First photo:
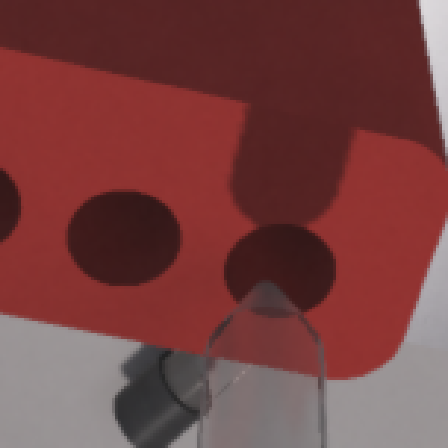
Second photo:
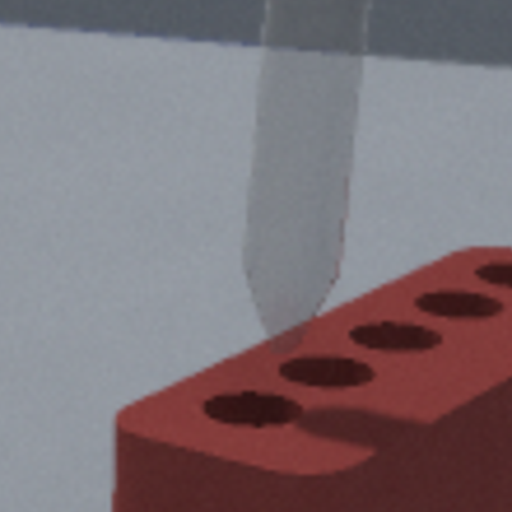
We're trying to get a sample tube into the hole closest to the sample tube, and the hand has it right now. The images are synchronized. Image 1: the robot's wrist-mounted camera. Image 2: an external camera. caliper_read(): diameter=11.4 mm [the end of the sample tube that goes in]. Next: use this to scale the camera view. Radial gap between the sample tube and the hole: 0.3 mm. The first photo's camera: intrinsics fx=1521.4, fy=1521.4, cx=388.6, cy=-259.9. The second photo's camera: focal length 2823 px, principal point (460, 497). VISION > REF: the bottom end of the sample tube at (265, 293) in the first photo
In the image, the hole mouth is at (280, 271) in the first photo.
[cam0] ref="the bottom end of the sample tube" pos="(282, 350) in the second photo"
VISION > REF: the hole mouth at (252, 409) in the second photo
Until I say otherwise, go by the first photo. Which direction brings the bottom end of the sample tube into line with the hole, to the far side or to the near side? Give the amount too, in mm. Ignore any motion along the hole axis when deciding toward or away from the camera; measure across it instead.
3 mm to the far side
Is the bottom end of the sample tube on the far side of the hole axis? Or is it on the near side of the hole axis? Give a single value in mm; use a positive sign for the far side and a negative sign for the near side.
-3
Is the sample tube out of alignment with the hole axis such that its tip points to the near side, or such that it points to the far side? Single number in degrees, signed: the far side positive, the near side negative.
+3
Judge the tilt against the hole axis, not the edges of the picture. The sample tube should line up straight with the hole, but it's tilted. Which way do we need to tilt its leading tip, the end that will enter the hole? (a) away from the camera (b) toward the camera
b
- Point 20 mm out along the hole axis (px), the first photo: (279, 408)
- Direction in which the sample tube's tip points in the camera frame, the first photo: [-0.07, -0.25, 0.97]
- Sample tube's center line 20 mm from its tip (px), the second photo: (299, 186)
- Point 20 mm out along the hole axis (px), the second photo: (258, 245)
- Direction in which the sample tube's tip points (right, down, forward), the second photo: [-0.12, 0.92, 0.38]
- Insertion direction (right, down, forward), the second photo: [-0.06, 0.93, 0.37]
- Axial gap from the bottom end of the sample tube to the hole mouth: 7 mm
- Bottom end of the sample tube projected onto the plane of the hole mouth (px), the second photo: (279, 408)
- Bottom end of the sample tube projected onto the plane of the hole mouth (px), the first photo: (266, 248)
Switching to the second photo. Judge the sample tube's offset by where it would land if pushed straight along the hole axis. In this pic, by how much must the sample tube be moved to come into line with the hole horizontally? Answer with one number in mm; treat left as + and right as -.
+3 mm
